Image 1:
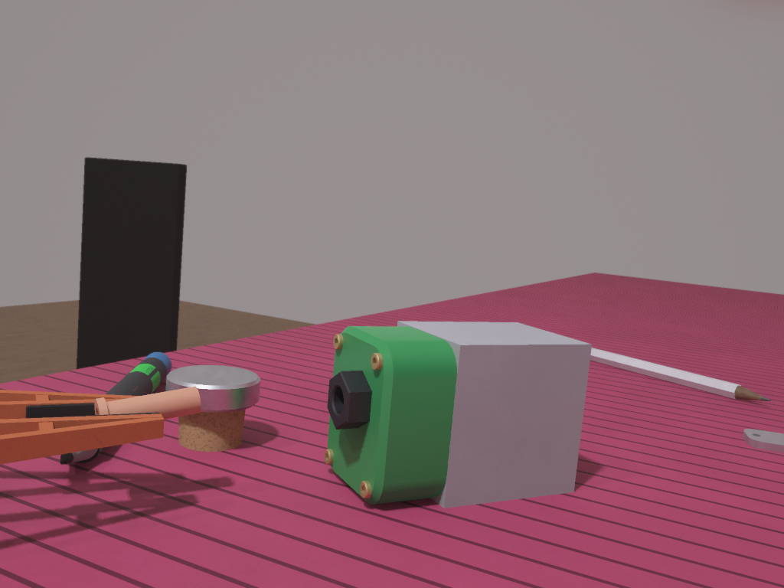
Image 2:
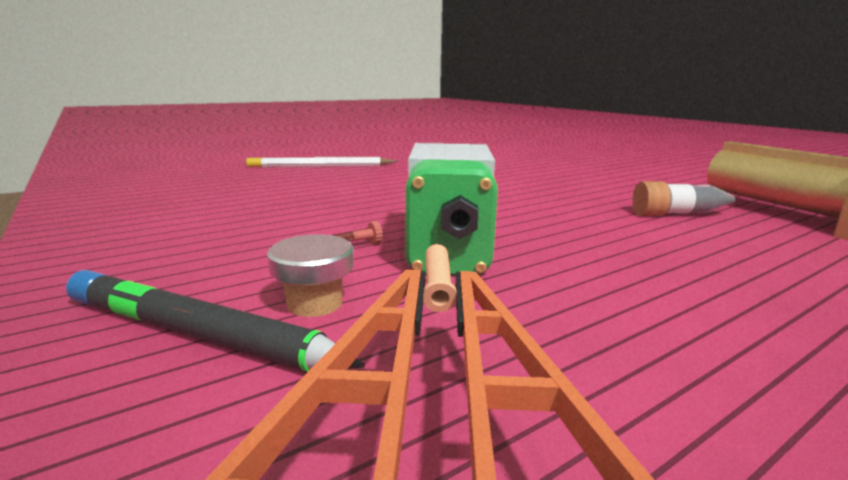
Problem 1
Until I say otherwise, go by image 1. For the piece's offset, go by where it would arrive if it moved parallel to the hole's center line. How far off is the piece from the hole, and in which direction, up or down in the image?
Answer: 1.8 mm up
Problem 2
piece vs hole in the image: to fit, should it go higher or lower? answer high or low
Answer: low
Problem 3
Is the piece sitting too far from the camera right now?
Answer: Yes
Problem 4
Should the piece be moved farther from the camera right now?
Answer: No
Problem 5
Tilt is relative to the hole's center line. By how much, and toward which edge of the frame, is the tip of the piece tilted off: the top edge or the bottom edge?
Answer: 8° toward the top edge
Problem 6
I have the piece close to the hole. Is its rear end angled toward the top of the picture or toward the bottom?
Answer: Bottom
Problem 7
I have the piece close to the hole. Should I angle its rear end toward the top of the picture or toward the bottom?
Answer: Top
